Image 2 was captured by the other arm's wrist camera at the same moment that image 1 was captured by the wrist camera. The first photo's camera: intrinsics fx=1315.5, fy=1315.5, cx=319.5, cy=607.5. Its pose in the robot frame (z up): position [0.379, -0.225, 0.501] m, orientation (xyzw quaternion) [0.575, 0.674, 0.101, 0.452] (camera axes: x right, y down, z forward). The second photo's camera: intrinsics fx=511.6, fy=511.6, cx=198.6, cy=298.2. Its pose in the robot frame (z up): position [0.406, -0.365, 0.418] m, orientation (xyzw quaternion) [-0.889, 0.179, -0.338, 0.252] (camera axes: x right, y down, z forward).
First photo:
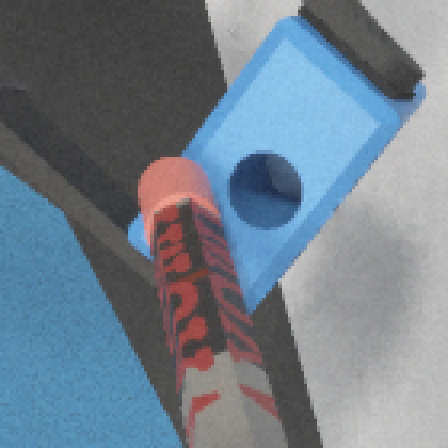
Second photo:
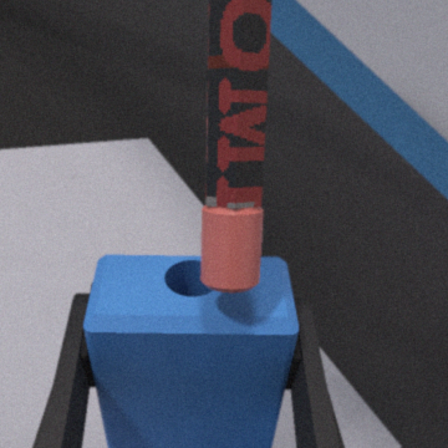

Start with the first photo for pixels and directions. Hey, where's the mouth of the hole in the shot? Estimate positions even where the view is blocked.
[265, 191]
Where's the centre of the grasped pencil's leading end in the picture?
[173, 189]
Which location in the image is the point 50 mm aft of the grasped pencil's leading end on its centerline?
[217, 366]
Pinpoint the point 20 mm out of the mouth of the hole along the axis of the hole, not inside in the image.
[237, 213]
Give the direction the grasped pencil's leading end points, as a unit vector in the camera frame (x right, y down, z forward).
[-0.18, -0.65, 0.74]
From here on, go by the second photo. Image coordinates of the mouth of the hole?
[192, 277]
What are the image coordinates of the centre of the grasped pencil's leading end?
[229, 285]
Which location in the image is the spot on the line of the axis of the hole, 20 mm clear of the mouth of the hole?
[193, 193]
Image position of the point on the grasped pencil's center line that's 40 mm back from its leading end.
[238, 38]
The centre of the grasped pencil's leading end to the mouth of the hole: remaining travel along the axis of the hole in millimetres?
7.2 mm
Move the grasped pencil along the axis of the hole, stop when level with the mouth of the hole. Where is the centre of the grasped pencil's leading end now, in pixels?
[227, 313]
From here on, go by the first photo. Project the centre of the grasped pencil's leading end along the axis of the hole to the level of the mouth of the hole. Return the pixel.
[186, 181]
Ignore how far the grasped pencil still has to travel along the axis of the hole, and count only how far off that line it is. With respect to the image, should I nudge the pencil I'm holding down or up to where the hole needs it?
down
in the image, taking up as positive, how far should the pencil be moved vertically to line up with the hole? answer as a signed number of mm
-1.0 mm
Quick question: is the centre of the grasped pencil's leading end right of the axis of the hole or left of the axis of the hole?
Left
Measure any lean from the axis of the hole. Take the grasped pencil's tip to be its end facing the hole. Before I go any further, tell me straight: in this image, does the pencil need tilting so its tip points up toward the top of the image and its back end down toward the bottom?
No
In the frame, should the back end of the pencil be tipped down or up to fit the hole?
up
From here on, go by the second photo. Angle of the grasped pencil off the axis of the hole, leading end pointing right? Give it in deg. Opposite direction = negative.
1
